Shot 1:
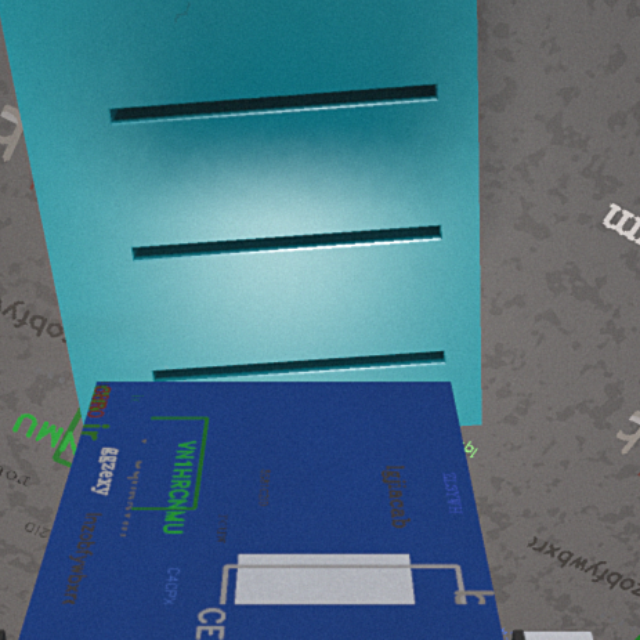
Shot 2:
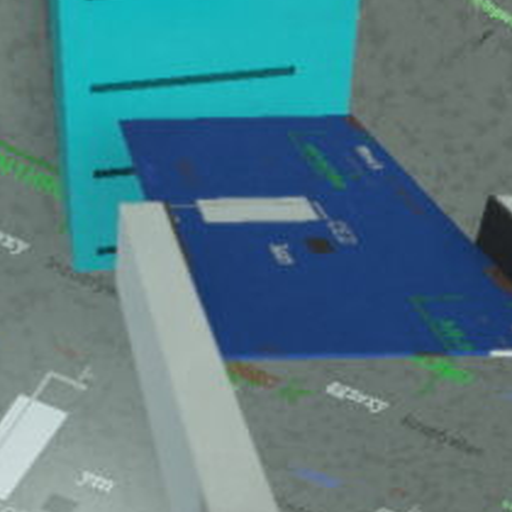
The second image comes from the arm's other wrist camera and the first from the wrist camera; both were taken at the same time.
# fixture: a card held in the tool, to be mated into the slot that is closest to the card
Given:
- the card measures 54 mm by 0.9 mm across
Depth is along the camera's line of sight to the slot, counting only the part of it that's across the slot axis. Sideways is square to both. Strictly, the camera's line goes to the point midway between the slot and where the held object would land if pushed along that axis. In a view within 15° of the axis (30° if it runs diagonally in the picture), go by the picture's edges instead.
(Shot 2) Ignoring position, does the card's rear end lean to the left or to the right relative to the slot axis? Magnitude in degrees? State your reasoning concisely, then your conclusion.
Tip at [234, 118]
50 mm back along its center line: [305, 229]
If it were straight, that would be at [305, 229]
The difference has a component of 0.4 px to the right
At about 5.74 px/mm, that's 0.4 / 5.74 = 0.1 mm
Its rear end leans asin(0.1 / 50) = 0° that way
So: 0°
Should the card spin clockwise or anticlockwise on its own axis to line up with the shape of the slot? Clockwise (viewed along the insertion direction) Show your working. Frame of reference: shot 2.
Across its tip, its midline runs from [124, 120] to [345, 116]
Matched to the slot, that would run from [124, 128] to [346, 108]
So it's rolled about 5° clockwise
So: Anticlockwise
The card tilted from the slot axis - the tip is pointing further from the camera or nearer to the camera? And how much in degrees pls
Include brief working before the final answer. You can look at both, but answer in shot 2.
If it were straight, the card would be seen about 28° from end-on
It's seen about 28° from end-on
Its rear end leans 28 - 28 = 0°
So: 0°
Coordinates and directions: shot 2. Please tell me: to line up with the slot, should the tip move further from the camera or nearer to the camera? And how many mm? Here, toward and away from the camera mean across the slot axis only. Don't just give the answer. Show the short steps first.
Shot 2: tip at [234, 118], slot at [192, 80]
Shot 1: tip at [273, 383], slot at [286, 243]
Let g be the gap along the axis, d the offset away from shot 2's camera, and s the offset to the right in shot 2
s ≈ 4.1 mm
In shot 2 it looks 12.6 mm out along the axis: 0.42 g + 0.91 d - 0.02 s = 12.6
In shot 1 it looks 21.4 mm out along the axis: 0.44 g - 0.73 d + 0.53 s = 21.4
Solving: g = 37.8 mm, d = -3.5 mm
So: Further, 3.5 mm
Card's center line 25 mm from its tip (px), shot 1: [268, 485]
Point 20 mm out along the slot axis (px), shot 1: [284, 296]
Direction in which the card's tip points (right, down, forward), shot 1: [0.00, -0.46, 0.89]
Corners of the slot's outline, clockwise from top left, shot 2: [89, 85], [295, 66], [294, 75], [90, 93]
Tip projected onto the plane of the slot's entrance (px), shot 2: [198, 61]
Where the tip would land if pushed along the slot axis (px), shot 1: [279, 269]
